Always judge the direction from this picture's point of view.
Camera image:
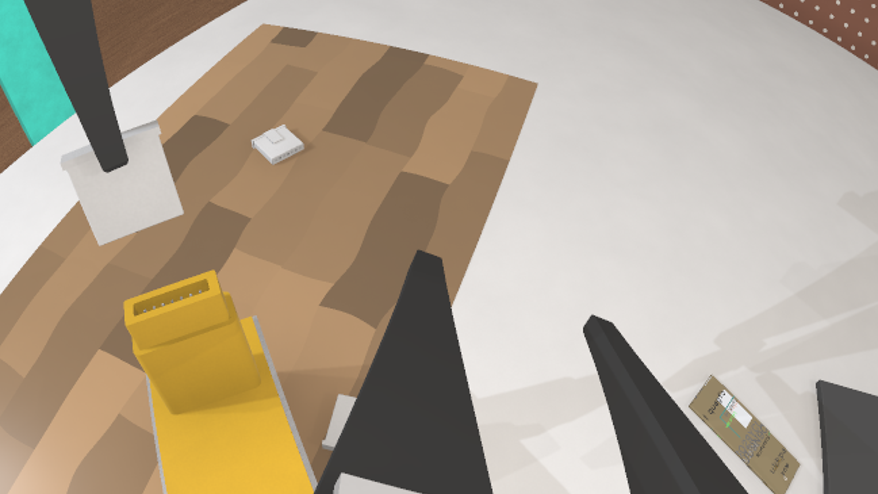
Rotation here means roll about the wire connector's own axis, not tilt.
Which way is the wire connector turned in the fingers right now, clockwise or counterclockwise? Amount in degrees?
clockwise, 6°

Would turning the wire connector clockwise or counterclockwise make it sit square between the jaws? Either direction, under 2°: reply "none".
counterclockwise
